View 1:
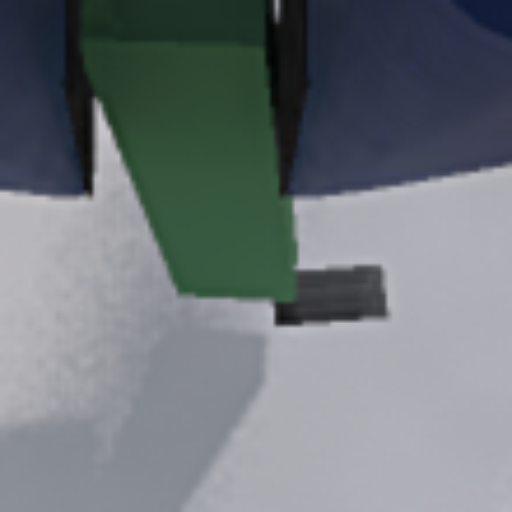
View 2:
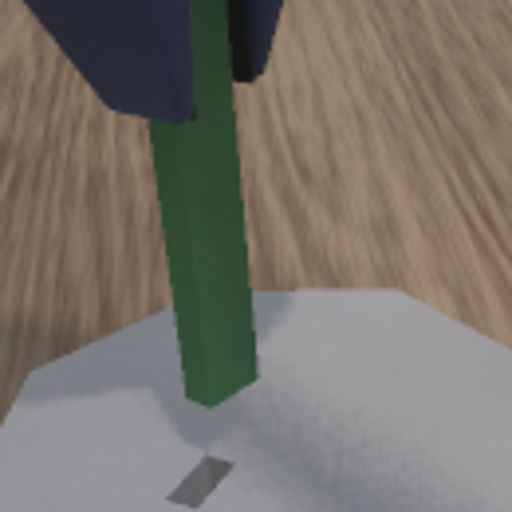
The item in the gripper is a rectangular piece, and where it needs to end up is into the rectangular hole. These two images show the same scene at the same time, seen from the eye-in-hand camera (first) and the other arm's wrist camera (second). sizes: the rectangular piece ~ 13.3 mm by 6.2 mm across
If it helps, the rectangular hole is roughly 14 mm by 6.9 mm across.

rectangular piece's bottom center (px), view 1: (237, 272)
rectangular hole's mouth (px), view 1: (329, 295)
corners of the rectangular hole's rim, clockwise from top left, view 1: (270, 273), (382, 264), (388, 317), (275, 326)
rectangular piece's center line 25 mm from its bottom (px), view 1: (221, 205)
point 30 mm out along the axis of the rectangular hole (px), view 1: (355, 219)
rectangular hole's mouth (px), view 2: (201, 481)
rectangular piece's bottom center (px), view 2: (223, 388)
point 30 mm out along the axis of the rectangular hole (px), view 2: (172, 347)
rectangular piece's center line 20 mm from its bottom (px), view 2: (212, 289)
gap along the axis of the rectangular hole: 13.5 mm
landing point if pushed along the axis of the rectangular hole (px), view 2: (233, 445)
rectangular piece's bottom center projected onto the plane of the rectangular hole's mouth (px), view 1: (234, 303)
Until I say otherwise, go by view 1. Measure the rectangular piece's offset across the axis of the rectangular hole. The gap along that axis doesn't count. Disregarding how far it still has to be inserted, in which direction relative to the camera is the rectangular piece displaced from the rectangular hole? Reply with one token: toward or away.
toward
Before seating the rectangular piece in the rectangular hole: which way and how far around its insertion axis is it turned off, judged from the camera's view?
clockwise 10°
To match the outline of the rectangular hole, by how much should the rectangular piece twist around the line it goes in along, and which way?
Anticlockwise, 10°.
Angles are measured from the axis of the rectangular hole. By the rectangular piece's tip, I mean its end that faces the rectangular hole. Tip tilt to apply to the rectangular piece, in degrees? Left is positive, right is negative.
+5°
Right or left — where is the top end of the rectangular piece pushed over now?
It is pushed over to the left.
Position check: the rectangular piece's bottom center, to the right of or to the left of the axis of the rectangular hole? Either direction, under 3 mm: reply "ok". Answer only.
left
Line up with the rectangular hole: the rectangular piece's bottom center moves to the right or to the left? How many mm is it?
right, 11.2 mm
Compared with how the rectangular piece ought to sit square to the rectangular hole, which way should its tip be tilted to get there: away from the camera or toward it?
Toward it
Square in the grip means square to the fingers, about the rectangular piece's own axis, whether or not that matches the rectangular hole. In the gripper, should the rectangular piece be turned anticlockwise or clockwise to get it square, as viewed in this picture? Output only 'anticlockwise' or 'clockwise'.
anticlockwise
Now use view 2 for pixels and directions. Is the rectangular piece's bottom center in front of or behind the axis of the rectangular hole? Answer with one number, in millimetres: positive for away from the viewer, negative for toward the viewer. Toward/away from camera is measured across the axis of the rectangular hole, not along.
9.2
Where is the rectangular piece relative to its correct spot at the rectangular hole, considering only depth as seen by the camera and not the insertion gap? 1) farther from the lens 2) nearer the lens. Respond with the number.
1
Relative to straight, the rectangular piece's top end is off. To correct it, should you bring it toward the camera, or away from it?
toward
